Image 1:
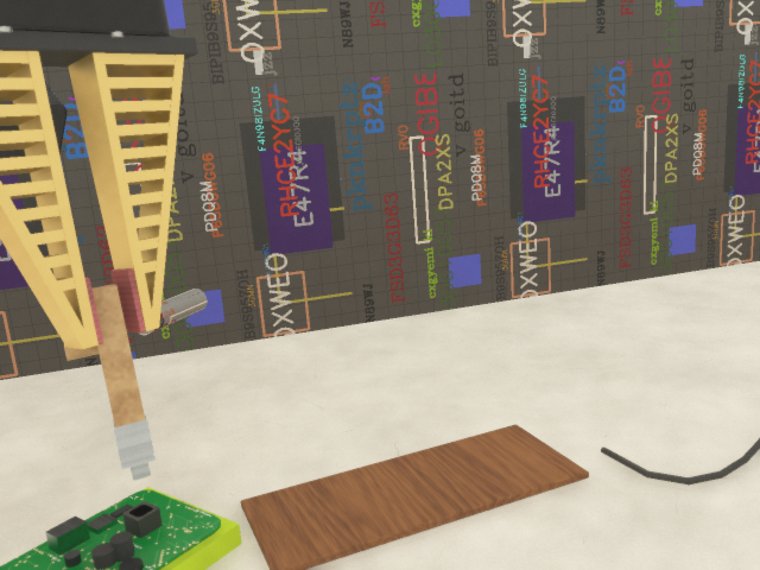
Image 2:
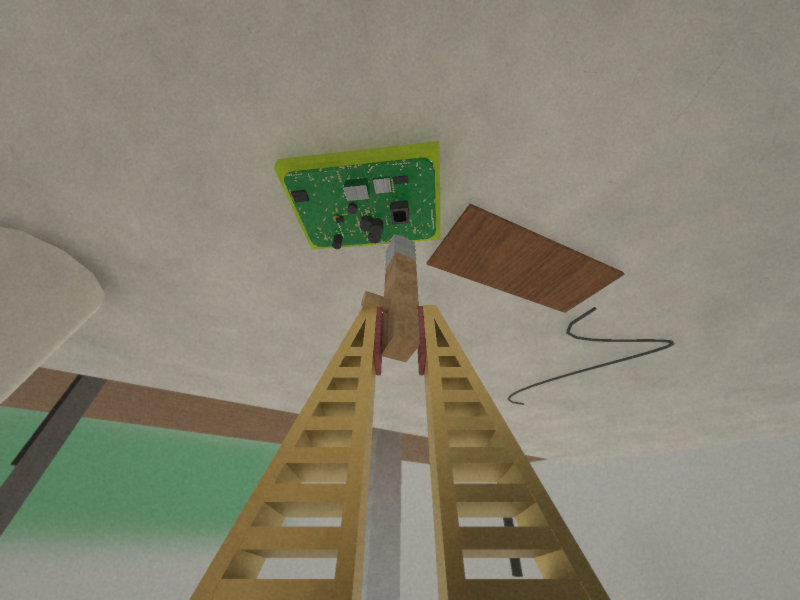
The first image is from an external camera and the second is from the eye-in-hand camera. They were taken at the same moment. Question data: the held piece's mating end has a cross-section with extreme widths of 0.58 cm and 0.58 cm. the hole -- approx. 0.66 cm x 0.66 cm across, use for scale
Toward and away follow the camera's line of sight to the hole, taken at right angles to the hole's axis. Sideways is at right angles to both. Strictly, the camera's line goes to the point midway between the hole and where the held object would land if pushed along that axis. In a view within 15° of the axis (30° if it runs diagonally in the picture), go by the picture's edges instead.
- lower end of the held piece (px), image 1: [141, 475]
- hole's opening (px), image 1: [141, 510]
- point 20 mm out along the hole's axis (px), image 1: [132, 458]
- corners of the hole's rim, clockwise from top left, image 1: [127, 512], [143, 503], [154, 508], [138, 518]
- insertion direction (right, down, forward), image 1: [0.07, 0.97, 0.24]
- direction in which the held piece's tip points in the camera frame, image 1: [0.16, 0.98, 0.14]
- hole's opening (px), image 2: [399, 216]
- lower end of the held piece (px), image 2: [400, 240]
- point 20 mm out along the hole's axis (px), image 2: [399, 242]
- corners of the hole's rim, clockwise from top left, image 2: [392, 211], [405, 210], [406, 221], [394, 222]
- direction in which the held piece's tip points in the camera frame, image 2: [0.00, -0.69, 0.72]
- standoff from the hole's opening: 14.4 mm
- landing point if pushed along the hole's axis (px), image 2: [400, 222]
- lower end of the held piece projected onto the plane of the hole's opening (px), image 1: [148, 513]
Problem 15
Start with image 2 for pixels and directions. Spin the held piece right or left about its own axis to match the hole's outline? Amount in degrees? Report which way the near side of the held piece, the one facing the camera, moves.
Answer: 30.0° left
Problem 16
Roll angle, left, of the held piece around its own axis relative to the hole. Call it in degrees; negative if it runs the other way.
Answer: -30.0
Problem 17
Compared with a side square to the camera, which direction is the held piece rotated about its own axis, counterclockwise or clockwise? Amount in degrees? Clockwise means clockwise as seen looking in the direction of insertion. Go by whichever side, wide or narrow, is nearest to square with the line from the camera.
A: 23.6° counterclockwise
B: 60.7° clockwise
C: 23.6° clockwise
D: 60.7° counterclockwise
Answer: C
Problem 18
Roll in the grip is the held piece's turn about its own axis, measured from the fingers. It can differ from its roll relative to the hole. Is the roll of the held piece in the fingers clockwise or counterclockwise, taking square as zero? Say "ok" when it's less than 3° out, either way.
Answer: clockwise
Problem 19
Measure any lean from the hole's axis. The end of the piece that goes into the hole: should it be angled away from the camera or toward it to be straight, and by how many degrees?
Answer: Toward the camera, 7.5°
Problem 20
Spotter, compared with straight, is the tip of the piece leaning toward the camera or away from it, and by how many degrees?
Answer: Away from the camera, 7.5°
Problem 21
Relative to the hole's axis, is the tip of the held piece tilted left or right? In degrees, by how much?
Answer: 0.9° left
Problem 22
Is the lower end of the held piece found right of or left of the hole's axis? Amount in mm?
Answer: 0.6 mm right
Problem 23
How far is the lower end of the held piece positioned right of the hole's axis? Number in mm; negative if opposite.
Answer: 0.6
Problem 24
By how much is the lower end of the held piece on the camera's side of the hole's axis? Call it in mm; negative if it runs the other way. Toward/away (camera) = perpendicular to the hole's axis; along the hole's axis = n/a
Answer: -3.8
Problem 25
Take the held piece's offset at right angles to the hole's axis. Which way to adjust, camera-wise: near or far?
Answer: Near.
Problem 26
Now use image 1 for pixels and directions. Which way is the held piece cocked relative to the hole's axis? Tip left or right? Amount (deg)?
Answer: 2.2° right
